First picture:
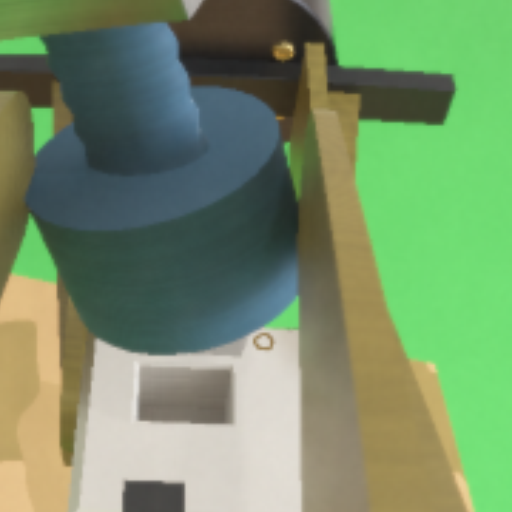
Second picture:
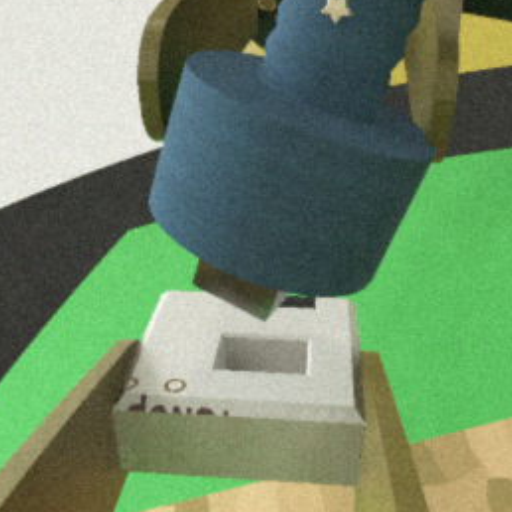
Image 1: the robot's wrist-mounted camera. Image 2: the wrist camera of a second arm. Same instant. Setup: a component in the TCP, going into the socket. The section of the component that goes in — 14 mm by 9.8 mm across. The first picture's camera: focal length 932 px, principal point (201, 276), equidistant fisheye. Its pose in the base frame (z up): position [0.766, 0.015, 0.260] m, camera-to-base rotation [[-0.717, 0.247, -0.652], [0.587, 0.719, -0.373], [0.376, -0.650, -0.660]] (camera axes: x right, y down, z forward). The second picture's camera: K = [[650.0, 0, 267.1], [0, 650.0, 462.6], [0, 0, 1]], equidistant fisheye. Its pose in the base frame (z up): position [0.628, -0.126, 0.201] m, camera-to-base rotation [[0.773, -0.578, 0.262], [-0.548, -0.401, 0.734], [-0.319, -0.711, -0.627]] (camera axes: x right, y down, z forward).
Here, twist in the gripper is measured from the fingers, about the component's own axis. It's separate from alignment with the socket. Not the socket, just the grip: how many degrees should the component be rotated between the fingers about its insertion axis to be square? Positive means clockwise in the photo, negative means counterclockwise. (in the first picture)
-15.2°
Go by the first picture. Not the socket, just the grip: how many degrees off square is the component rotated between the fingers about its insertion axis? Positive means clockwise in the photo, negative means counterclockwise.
15.2°
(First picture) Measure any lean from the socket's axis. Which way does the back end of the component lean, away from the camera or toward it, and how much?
Away from the camera, 5.1 degrees.
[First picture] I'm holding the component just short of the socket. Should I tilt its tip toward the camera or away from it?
Away from the camera.
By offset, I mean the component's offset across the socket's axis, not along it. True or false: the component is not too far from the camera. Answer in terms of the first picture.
False
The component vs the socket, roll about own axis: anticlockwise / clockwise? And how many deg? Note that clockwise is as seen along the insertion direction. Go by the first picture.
18.2° clockwise
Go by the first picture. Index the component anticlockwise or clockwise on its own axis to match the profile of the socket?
anticlockwise
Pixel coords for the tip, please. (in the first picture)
(211, 333)
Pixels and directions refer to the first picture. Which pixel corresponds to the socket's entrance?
(183, 392)
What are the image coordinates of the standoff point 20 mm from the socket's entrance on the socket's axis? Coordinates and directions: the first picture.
(187, 315)
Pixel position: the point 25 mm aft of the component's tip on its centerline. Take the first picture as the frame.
(168, 212)
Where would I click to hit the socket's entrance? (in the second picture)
(263, 352)
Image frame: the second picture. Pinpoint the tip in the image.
(240, 291)
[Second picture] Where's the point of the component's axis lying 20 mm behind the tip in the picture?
(278, 189)
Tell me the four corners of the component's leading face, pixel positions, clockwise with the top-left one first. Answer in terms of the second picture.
(193, 285), (218, 264), (284, 298), (264, 322)
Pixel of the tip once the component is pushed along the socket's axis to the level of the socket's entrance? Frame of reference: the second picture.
(240, 357)
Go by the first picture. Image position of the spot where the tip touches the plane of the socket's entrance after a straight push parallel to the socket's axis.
(207, 382)
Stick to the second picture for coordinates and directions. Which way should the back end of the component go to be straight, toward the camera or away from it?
Away from the camera, by 7.4°.
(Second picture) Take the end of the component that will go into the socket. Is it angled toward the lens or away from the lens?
Away from the lens
